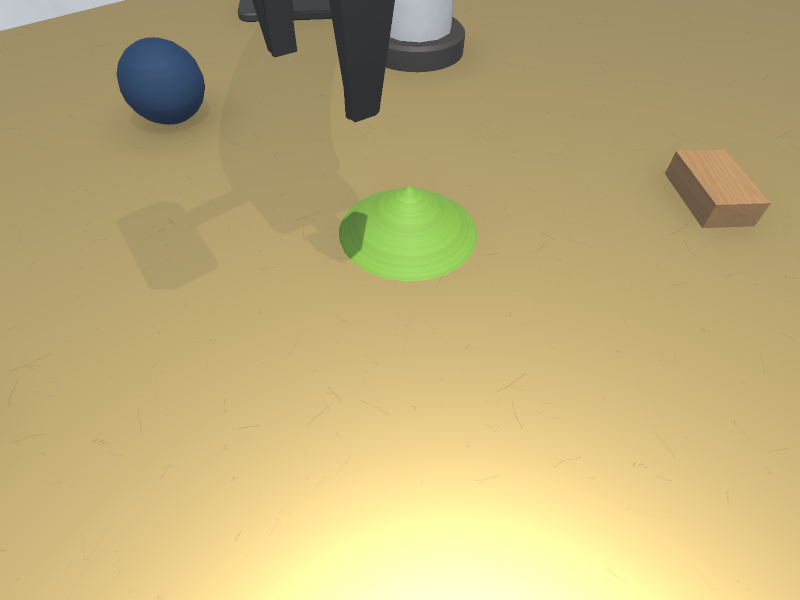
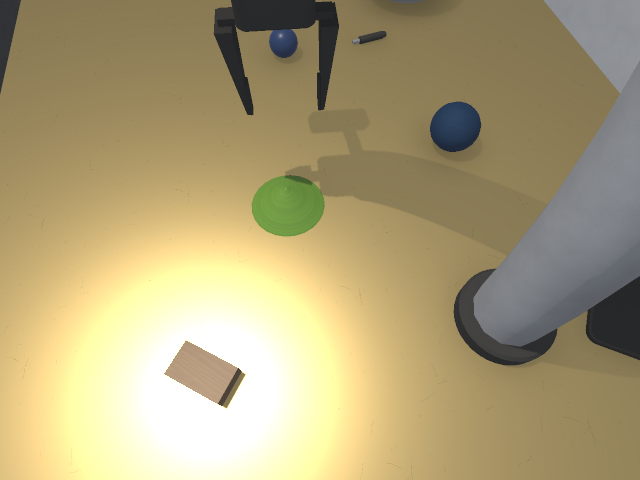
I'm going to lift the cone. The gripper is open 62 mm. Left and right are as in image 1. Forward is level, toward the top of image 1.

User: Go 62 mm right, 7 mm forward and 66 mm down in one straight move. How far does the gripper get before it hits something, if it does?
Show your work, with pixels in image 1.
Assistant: Path of the gripper's tip: (319, 82) to (451, 198)
Height above the table: 100 mm to 33 mm
Nothing is in the way.
Answer: All the way
